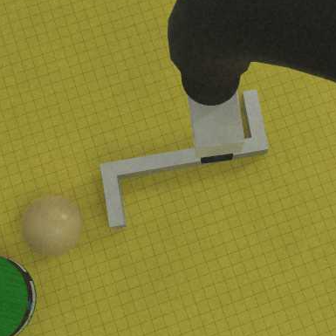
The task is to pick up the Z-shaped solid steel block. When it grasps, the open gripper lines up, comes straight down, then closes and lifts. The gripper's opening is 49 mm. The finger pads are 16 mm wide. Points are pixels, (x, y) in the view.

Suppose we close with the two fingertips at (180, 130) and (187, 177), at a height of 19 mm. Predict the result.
It's held firmly, and lifts cleanly.
